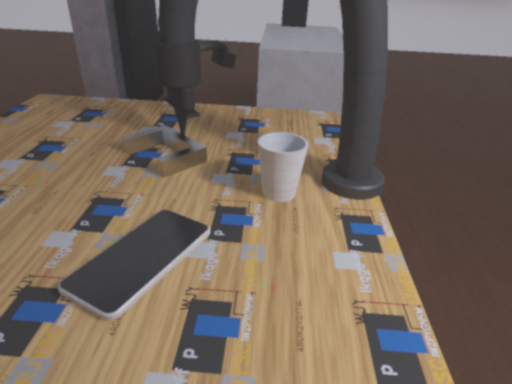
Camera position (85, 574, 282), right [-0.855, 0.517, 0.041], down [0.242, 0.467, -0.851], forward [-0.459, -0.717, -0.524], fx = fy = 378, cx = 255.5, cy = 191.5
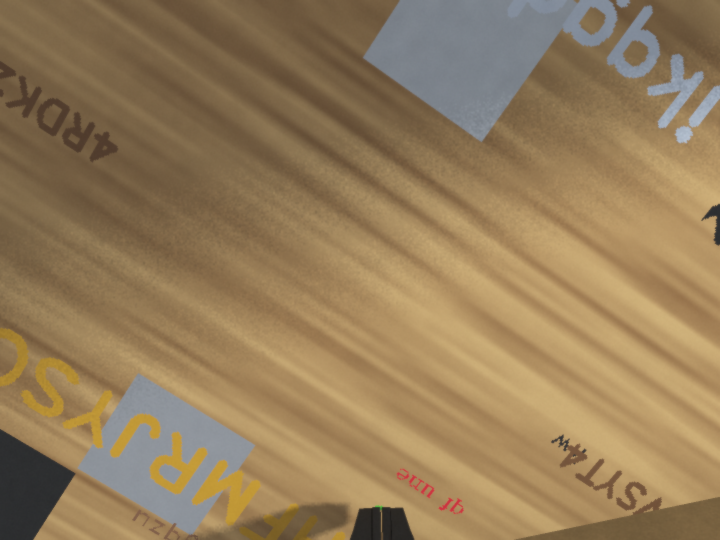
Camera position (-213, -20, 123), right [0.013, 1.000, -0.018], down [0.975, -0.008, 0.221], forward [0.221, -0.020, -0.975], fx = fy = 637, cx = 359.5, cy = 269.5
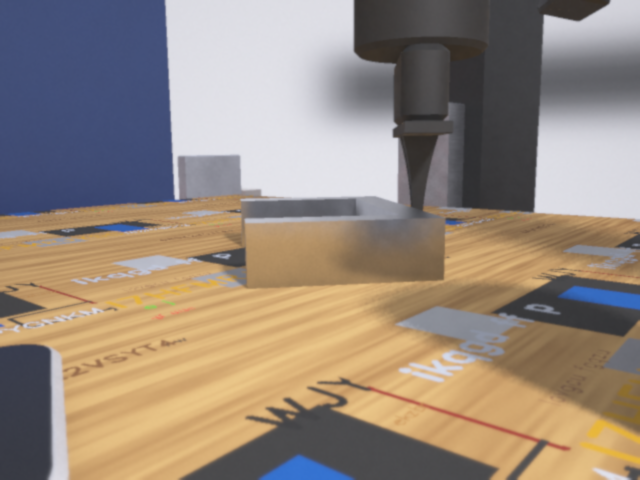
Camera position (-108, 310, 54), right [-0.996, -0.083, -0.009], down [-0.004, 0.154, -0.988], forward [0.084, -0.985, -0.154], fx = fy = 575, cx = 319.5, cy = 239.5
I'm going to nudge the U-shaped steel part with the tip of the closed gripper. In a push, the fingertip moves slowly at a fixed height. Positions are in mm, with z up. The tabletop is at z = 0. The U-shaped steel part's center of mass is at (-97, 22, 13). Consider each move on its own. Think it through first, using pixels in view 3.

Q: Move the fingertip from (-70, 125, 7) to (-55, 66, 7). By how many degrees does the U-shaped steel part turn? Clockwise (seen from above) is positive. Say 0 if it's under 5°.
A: Center of mass: (347, 232)
Path: (252, 294) to (247, 260)
Looking along the push, its line passes 51 mm left of the center of mass.
Pushing on the left turns it clockwise.
Answer: 15

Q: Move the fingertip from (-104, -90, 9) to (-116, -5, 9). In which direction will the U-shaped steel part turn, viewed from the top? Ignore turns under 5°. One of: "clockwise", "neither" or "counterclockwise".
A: Center of mass: (347, 232)
Path: (362, 215) to (382, 232)
Looking along the push, its line passes 22 mm left of the center of mass.
Pushing on the left turns it clockwise.
Answer: clockwise

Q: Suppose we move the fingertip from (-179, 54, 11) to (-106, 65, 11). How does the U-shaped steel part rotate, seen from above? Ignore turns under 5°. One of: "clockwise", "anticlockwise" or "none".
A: Center of mass: (347, 232)
Path: (531, 247) to (363, 250)
Looking along the push, its line passes 43 mm left of the center of mass.
Pushing on the left turns it clockwise.
Answer: clockwise

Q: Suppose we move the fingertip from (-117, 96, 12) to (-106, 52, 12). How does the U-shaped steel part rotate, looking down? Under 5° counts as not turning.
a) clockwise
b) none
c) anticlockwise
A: Center of mass: (347, 232)
Path: (391, 263) to (364, 244)
Looking along the push, its line passes 1 mm right of the center of mass.
That leaves almost no lever to turn it.
Answer: b
